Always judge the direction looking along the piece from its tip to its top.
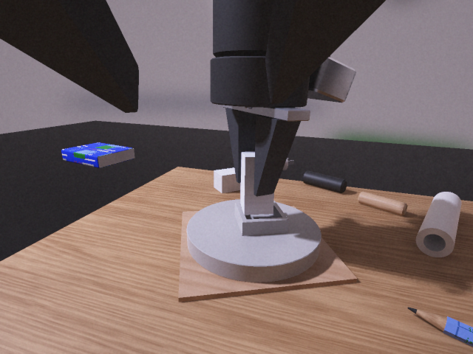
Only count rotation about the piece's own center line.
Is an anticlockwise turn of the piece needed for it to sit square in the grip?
No
